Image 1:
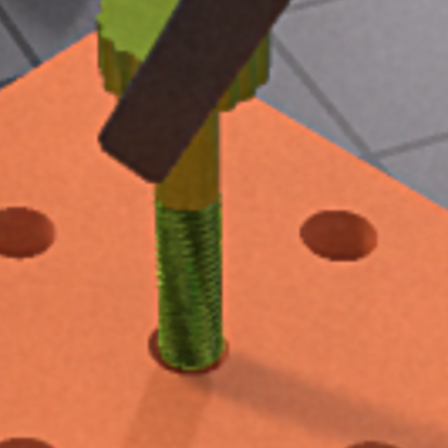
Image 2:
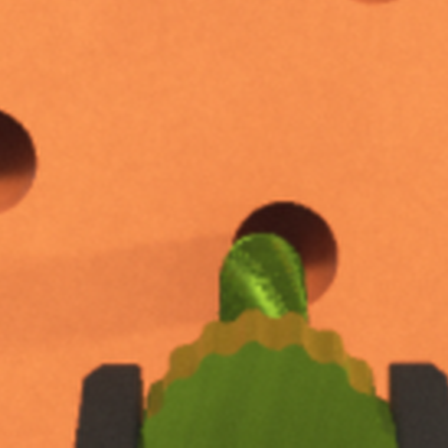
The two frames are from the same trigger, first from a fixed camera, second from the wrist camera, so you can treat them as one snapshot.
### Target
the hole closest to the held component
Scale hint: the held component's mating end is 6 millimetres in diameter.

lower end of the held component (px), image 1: (191, 349)
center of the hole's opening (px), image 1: (188, 346)
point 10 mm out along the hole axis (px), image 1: (196, 266)
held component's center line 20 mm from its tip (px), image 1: (187, 177)
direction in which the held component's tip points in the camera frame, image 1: [0.11, 0.74, 0.66]
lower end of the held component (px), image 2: (262, 276)
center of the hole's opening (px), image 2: (284, 256)
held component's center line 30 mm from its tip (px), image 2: (266, 435)
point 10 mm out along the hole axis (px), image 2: (287, 316)
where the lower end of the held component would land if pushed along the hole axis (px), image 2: (262, 268)
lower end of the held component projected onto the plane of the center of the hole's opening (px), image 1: (190, 360)

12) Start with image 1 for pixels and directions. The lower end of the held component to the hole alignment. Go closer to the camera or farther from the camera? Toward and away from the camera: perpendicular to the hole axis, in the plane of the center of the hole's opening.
farther

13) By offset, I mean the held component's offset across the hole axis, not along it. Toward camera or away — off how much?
1.8 mm toward the camera.

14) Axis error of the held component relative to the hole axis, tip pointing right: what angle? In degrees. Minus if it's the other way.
+6

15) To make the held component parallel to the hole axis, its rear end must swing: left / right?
right

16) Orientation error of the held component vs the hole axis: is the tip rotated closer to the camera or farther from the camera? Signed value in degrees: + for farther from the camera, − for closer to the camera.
-2

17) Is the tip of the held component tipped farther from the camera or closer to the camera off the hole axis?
closer

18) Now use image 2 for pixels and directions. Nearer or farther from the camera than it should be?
farther
